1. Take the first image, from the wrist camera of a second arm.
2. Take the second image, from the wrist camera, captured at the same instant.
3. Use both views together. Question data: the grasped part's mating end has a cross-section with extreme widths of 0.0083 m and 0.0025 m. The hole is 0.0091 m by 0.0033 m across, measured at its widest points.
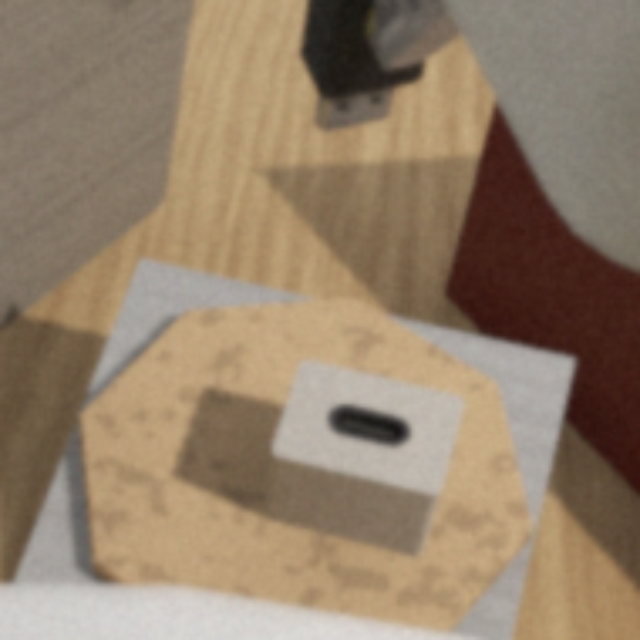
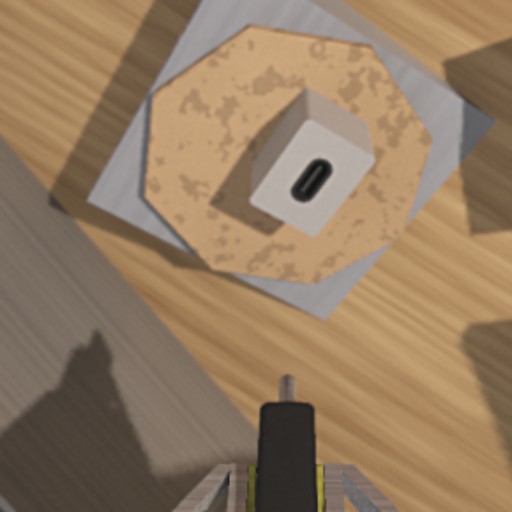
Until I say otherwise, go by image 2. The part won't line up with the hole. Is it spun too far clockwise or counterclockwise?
It's spun 32.5° too far counterclockwise.
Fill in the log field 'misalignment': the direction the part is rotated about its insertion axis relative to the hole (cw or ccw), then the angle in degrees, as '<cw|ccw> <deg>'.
ccw 32.5
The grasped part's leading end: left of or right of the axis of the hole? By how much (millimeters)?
Left, 5 mm
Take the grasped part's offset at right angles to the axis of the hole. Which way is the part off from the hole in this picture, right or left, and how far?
Left, 5 mm
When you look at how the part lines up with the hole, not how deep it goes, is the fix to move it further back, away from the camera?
No
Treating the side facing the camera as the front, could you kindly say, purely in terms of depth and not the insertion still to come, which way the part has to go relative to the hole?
Toward the front
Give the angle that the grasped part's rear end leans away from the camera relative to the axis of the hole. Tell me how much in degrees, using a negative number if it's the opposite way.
-0.8
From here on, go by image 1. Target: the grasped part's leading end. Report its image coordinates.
(351, 119)
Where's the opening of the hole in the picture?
(368, 425)
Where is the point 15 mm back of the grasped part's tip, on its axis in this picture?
(371, 5)
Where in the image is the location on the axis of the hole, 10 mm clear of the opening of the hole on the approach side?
(379, 378)
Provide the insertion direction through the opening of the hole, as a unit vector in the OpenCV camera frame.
[0.03, 0.50, 0.87]
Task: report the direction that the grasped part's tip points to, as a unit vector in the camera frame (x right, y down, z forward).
[0.02, 0.51, 0.86]
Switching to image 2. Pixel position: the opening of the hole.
(311, 180)
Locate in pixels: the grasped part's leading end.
(287, 393)
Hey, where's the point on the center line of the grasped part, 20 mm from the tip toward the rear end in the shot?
(286, 504)
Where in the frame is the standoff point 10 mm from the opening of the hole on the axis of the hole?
(312, 207)
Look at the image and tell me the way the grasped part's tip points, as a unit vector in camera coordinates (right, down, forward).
[0.01, -0.55, 0.84]
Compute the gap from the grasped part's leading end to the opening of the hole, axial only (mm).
51 mm
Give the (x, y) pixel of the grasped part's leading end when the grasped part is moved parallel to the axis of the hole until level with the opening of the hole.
(287, 211)
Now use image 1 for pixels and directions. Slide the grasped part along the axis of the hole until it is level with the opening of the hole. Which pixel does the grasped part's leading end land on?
(304, 409)
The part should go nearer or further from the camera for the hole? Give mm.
Nearer, 1 mm.
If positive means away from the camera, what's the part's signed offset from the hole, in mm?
+1 mm
